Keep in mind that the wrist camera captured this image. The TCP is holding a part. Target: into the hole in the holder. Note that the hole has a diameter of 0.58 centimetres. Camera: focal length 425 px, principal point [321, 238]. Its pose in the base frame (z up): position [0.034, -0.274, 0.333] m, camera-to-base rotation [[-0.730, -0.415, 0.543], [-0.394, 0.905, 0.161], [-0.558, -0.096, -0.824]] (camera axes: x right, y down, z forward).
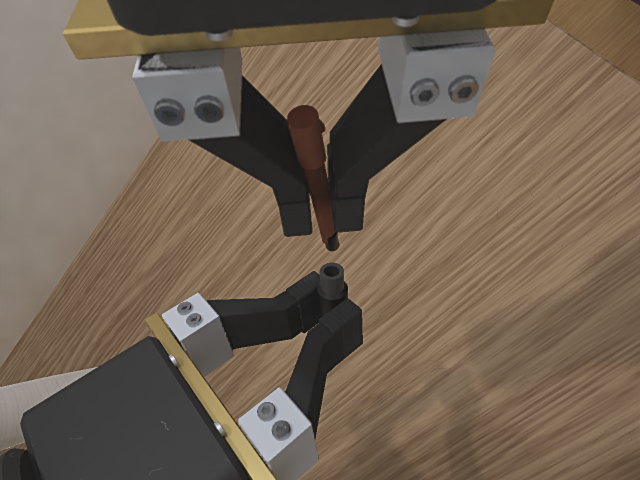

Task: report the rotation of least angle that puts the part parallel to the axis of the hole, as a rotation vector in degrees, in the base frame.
[18, 7, 8]

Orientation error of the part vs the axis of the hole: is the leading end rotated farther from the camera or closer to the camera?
Farther

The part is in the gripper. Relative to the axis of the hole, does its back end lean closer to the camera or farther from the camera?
Closer

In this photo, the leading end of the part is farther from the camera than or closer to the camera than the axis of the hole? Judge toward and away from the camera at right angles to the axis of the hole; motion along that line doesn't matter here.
Farther

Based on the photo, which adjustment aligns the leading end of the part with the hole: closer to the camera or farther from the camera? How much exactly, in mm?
Closer, 4.4 mm

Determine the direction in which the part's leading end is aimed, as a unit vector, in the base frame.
[0.18, 0.52, -0.84]

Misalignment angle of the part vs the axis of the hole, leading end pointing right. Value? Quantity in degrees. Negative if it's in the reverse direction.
5

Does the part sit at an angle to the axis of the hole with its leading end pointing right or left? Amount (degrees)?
Right, 5 degrees

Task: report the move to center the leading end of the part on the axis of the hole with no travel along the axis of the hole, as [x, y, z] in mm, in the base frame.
[-2.5, 2.4, 2.9]

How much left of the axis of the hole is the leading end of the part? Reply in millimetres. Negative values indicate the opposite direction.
-0.8

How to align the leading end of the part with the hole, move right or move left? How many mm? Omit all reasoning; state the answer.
Left, 0.8 mm
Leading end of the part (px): [332, 245]
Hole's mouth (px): [331, 270]
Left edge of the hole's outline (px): [324, 271]
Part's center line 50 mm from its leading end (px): [313, 164]
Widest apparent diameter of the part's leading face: 14 px
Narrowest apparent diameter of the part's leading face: 12 px
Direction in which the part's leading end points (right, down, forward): [0.13, 0.47, 0.87]
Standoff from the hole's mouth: 9.3 mm
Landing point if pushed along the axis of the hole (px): [333, 262]
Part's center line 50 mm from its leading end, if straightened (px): [326, 124]
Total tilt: 21 degrees
